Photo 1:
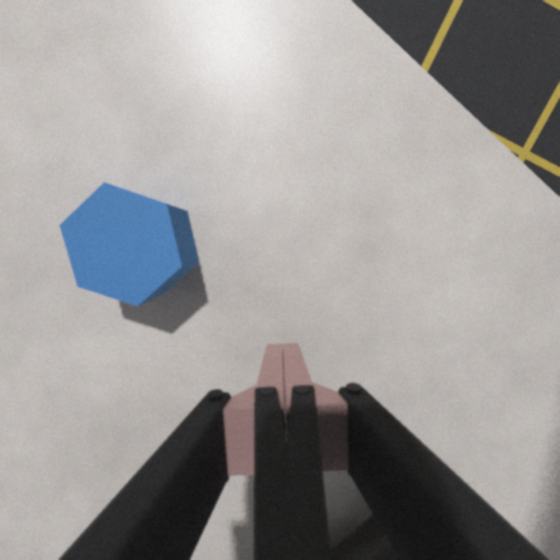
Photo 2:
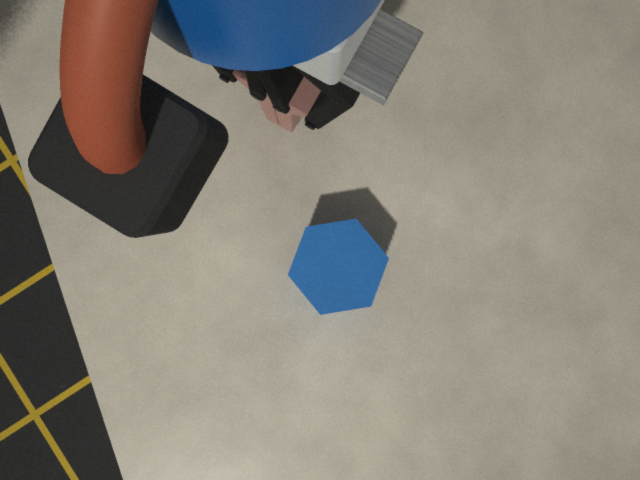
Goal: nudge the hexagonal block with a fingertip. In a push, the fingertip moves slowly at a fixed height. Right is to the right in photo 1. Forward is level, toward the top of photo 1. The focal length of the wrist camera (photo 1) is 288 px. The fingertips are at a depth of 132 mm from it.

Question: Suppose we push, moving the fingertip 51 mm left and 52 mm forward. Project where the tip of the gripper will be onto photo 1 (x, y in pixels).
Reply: [165, 250]

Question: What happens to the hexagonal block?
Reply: It slides, and turns counterclockwise by about 25° (seen from above).
